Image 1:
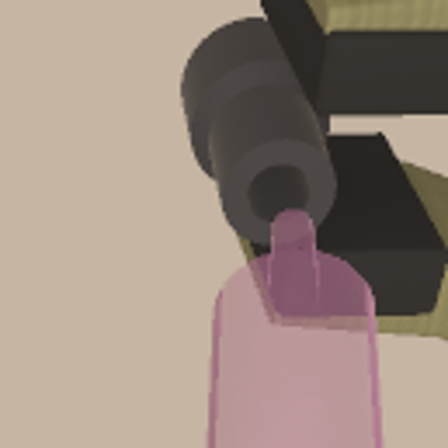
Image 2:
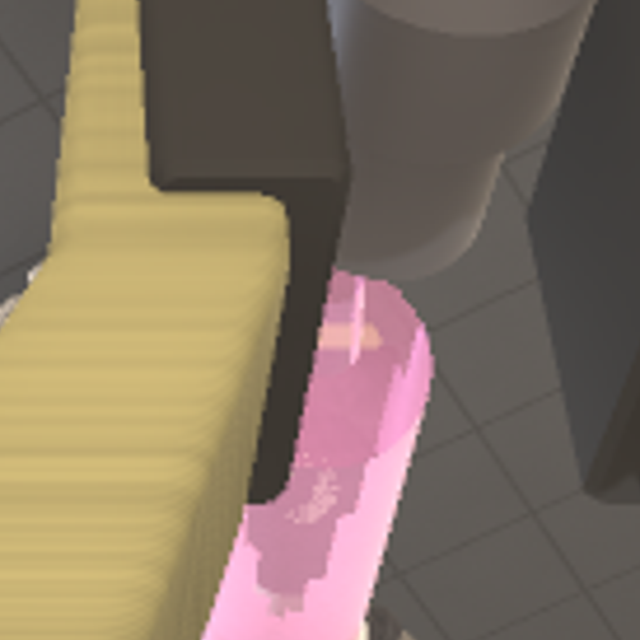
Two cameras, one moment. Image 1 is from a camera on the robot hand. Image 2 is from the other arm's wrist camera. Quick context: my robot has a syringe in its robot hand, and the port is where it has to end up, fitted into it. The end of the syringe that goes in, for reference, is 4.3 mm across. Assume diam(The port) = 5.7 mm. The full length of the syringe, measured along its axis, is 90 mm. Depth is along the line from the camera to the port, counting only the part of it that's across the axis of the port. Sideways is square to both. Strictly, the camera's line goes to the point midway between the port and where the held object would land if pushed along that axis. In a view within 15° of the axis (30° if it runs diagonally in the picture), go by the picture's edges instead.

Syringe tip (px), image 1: (292, 226)
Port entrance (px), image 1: (278, 193)
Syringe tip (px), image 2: (332, 272)
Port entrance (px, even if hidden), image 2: (379, 191)
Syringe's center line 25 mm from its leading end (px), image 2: (308, 428)
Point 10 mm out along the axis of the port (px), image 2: (352, 291)
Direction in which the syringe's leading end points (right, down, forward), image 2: [-0.07, -0.53, -0.85]
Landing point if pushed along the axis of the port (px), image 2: (353, 189)
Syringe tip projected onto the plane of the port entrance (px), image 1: (279, 180)

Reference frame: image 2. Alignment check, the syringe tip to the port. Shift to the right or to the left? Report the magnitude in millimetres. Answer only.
Right, 1 mm

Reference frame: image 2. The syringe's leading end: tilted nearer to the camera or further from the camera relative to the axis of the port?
Nearer

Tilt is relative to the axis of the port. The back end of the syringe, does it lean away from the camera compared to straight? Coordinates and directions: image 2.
Yes

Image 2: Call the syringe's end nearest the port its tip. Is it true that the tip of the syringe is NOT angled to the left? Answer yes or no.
no

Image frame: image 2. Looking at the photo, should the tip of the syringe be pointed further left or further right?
It should be pointed further right.
